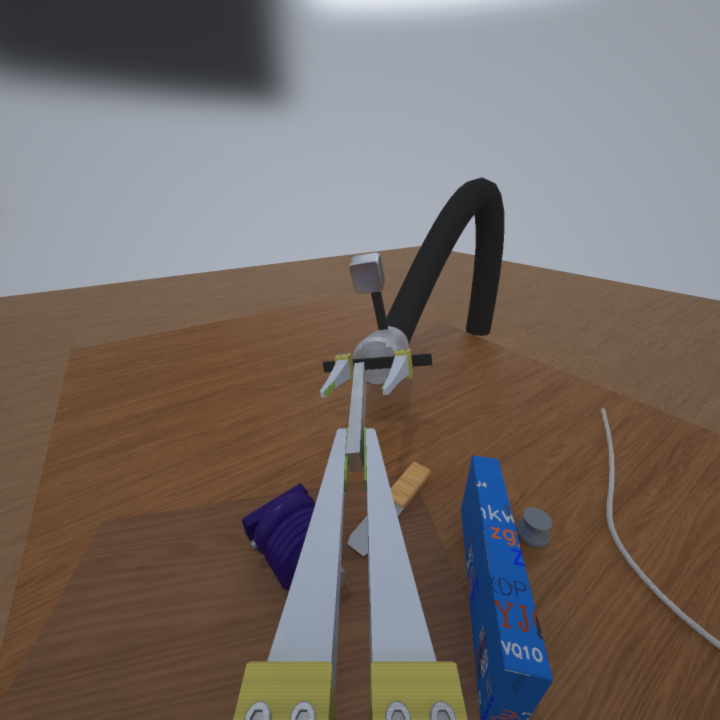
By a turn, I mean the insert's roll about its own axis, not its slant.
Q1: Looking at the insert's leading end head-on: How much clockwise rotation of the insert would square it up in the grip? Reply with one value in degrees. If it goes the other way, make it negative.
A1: -9
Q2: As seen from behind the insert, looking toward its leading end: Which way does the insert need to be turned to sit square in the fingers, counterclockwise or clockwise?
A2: Clockwise
